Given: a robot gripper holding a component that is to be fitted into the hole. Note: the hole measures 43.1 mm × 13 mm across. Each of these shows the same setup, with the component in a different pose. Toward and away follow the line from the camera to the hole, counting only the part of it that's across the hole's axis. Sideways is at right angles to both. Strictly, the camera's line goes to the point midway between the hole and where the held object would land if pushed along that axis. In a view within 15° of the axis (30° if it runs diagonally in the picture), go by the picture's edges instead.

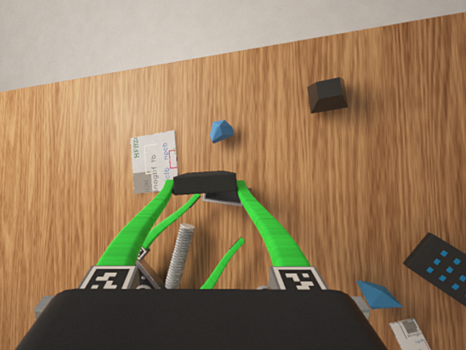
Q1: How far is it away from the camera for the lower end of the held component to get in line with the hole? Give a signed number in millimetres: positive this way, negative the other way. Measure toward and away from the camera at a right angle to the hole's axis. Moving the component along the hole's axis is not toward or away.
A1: -17.2
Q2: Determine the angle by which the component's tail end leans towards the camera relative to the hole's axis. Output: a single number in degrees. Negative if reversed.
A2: +21
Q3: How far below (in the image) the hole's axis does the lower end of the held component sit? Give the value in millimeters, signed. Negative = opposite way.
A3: -23.1
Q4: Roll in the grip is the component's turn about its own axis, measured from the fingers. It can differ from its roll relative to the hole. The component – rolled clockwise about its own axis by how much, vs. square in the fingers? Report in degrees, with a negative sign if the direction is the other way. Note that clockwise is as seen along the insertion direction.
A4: -4
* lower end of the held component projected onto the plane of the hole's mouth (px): (207, 176)
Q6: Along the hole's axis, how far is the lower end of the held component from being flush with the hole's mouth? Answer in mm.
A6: Unclear from this far: roughly 0 to 28 mm. A closer look would help.

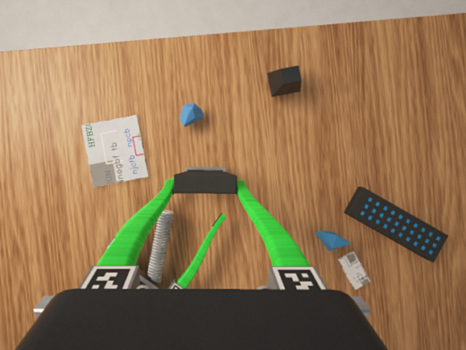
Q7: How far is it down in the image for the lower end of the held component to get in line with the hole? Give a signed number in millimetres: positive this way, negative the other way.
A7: -0.1
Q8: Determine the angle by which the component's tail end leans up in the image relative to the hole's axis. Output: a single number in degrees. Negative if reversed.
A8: 0
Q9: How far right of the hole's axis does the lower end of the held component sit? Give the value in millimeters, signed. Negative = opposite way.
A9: +0.1
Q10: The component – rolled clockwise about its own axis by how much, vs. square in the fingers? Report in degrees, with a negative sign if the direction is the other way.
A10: 0
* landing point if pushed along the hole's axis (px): (205, 175)
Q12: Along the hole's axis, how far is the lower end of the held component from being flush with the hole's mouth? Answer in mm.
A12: Unclear when looking along the axis: roughly 0 to 32 mm. A side view would settle it.

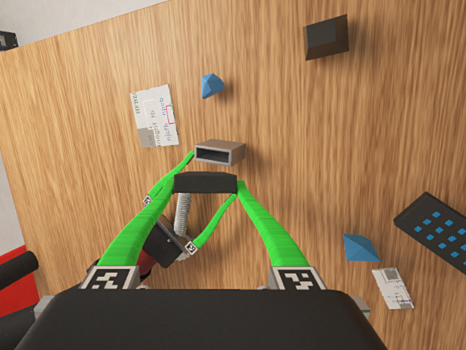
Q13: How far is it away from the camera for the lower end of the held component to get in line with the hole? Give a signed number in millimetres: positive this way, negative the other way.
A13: -12.9
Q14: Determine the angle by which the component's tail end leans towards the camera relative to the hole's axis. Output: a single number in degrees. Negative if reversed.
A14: +34
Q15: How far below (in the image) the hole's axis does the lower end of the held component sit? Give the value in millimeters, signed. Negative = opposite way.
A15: +18.8
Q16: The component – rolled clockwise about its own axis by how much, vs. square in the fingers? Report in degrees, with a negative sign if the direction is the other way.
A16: 0
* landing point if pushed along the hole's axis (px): (211, 173)
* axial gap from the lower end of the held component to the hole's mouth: 14.1 mm

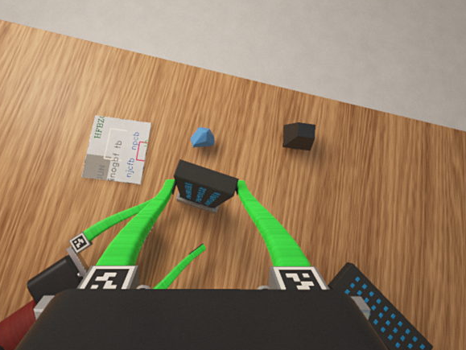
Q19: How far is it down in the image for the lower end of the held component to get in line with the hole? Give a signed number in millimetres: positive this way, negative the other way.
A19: 0.0
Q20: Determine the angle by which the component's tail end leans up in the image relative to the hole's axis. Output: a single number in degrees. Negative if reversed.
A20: 0
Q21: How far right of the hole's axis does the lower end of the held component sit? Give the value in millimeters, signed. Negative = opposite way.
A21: 0.0
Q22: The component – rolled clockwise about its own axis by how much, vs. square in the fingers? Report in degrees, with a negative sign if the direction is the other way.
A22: +18
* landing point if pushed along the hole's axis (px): (199, 197)
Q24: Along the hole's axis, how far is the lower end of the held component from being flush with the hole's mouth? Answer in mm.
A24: Unclear when looking along the axis: roughly 0 to 21 mm. A side view would settle it.
